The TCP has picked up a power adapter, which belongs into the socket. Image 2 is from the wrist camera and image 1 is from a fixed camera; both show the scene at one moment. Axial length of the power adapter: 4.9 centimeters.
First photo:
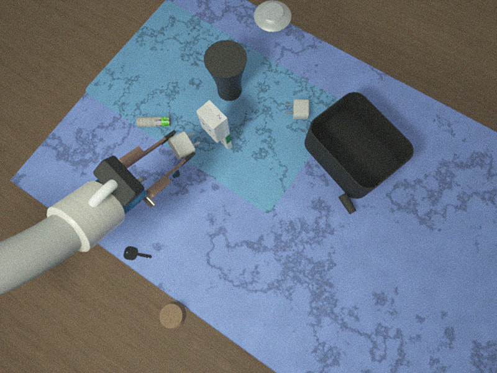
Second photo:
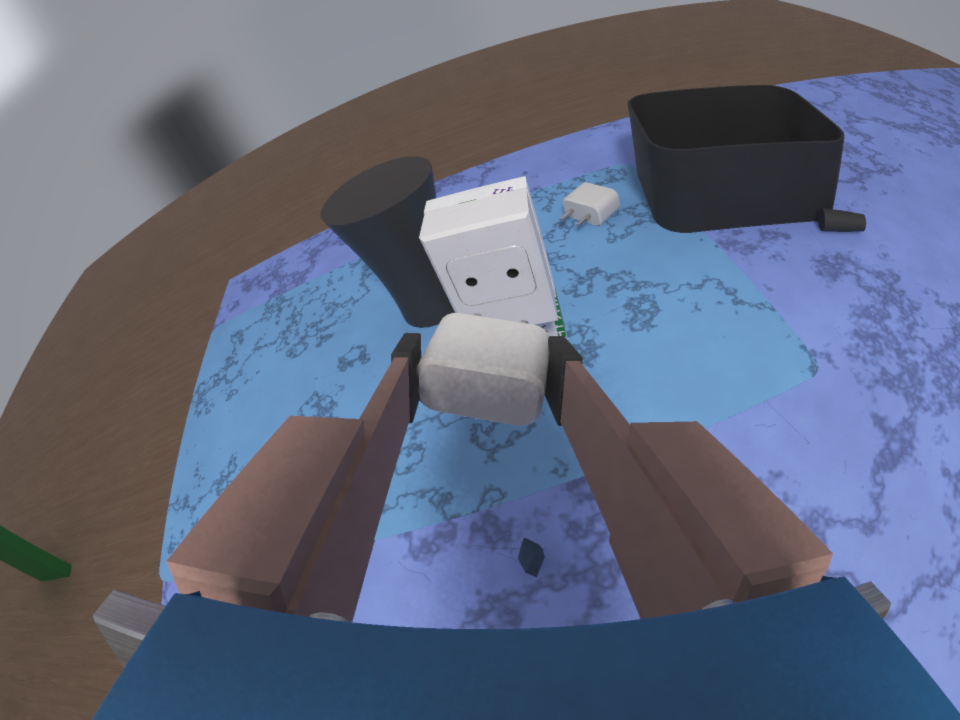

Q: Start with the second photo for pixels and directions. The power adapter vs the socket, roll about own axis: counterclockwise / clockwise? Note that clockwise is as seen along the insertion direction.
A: Clockwise
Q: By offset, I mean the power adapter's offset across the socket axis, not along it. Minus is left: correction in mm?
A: -3.8 mm
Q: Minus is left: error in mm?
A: 3.8 mm
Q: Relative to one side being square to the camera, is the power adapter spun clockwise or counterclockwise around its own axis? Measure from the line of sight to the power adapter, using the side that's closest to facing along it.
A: Counterclockwise
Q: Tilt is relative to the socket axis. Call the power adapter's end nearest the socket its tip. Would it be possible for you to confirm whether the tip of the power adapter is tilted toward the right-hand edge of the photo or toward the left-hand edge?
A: It is tilted toward the right-hand edge.
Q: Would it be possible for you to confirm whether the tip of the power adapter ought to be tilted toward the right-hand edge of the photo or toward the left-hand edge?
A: It ought to be tilted toward the left-hand edge.
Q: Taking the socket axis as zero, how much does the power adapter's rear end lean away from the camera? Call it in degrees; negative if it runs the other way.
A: -16
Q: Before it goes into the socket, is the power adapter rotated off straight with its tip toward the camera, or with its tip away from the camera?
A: It's rotated with its tip away from the camera.
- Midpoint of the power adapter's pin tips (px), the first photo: [196, 137]
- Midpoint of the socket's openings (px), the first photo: [206, 127]
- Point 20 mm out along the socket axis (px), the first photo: [198, 133]
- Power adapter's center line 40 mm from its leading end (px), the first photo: [178, 147]
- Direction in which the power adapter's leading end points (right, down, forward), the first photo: [0.76, -0.48, 0.44]
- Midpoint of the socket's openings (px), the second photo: [491, 277]
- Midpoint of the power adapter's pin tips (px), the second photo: [500, 320]
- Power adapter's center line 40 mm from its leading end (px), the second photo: [482, 378]
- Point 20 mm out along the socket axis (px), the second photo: [491, 308]
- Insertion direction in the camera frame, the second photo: [0.03, -0.77, 0.64]
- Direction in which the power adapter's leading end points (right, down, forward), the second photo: [0.19, -0.55, 0.81]
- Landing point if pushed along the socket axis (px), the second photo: [500, 277]
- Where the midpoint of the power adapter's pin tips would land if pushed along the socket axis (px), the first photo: [208, 128]
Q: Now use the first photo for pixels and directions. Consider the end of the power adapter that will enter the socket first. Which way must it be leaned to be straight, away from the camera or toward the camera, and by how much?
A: Toward the camera, 15°
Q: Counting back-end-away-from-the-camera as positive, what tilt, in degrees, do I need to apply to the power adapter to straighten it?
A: 15 degrees
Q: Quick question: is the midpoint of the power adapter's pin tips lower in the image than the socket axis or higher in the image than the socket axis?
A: Lower
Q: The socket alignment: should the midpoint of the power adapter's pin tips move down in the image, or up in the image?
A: Up
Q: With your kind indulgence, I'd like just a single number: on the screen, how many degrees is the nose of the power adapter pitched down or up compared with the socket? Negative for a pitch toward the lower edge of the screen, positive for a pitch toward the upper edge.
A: -11°
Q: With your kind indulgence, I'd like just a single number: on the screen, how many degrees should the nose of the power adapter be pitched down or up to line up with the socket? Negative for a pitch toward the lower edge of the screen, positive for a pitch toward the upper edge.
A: +11°
